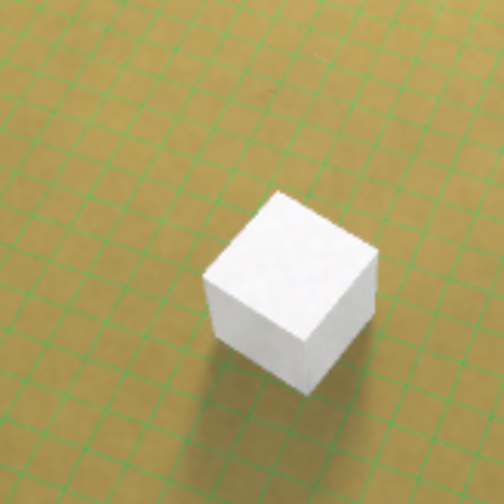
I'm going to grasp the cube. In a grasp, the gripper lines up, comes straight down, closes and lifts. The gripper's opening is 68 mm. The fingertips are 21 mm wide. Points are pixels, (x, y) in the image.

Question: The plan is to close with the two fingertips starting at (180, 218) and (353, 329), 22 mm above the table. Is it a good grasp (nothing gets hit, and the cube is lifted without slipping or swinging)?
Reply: Yes.
